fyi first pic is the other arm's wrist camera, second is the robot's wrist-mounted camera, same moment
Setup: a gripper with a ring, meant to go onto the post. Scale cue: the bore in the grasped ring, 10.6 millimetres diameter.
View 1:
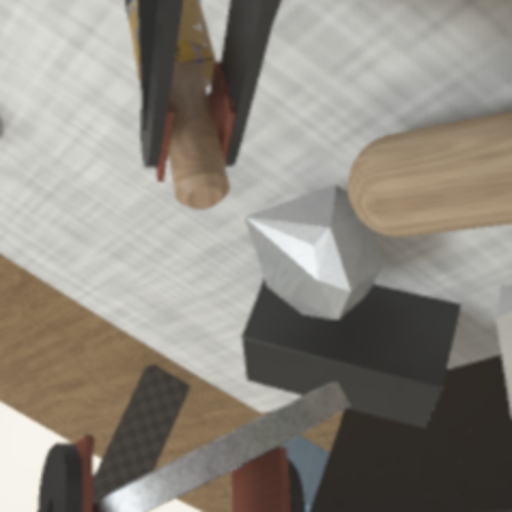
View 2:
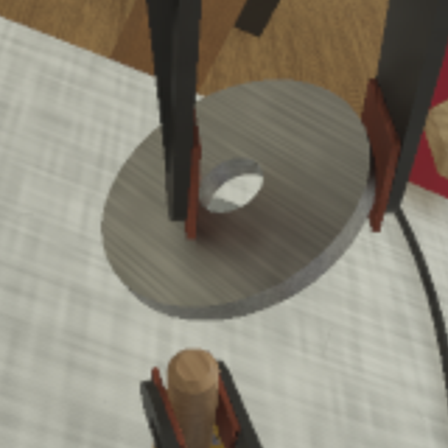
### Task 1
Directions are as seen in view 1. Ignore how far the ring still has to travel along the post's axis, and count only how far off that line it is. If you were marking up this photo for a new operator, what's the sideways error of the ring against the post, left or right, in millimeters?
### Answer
Left, 6.9 mm
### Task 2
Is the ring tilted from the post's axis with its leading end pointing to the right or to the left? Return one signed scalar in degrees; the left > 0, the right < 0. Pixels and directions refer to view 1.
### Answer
18
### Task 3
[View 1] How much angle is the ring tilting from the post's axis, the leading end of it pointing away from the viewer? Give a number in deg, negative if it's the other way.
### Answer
-17
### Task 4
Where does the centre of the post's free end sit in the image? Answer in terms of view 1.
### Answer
(204, 198)
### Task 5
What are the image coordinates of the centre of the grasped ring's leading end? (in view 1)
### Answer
(202, 454)
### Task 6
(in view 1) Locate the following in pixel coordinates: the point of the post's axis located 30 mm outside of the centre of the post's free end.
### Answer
(232, 347)
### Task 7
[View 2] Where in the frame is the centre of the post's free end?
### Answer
(193, 366)
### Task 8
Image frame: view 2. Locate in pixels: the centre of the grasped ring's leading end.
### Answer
(240, 201)
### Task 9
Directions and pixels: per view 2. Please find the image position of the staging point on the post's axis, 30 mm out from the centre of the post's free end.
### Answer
(196, 277)
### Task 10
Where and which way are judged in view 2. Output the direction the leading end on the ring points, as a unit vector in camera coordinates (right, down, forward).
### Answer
[0.43, 0.62, 0.65]
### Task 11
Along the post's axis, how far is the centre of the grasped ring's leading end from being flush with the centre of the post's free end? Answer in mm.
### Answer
47.3 mm
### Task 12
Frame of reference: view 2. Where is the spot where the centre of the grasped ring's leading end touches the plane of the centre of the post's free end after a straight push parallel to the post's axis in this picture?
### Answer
(227, 354)
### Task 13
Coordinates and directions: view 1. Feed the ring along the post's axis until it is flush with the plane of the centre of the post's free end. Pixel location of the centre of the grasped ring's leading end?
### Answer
(165, 200)
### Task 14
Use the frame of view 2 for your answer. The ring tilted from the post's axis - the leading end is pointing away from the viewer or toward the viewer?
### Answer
Toward
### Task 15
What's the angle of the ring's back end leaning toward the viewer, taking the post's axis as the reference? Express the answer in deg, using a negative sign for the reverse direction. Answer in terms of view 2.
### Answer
-2
